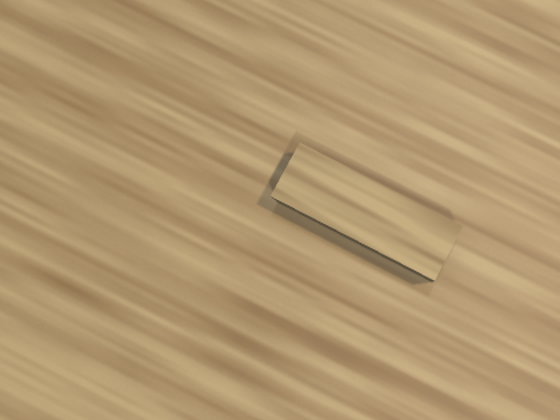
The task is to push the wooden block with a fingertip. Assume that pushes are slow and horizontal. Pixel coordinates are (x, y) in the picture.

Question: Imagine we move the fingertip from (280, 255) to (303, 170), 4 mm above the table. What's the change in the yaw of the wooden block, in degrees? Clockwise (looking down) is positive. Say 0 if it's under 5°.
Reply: 34

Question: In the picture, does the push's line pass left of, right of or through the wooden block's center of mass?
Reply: Left of it
